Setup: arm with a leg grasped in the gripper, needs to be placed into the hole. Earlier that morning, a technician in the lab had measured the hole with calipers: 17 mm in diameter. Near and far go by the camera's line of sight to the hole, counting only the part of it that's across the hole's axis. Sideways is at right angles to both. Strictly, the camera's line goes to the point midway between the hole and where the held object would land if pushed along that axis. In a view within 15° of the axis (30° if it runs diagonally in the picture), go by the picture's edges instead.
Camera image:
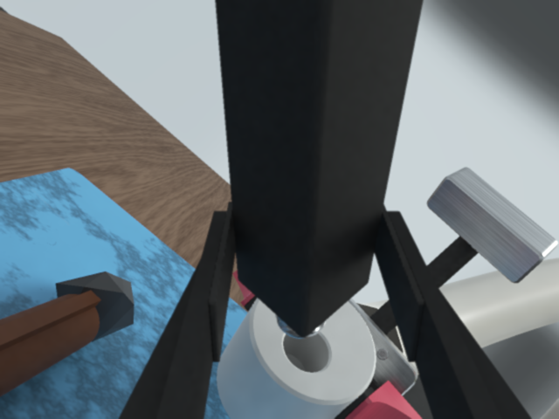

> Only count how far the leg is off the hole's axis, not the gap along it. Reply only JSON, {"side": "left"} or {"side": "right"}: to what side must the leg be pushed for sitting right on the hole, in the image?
{"side": "right"}
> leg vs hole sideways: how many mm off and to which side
8 mm, left
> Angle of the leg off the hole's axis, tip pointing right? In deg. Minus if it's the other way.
17
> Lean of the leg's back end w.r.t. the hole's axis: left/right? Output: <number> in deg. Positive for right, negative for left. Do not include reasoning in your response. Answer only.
-17
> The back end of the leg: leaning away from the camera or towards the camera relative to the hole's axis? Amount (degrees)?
towards, 14°
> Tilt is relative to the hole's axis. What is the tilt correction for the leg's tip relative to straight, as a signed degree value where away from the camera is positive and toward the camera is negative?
-14°
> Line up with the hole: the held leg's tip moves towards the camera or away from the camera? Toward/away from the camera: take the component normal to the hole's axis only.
away
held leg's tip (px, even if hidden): (300, 317)
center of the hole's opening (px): (307, 347)
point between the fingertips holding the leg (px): (305, 226)
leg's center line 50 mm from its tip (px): (307, 200)
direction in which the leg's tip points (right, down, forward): [0.00, 0.70, 0.72]
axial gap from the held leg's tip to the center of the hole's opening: 19 mm
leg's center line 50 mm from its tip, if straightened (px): (383, 208)
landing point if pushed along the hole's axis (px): (278, 347)
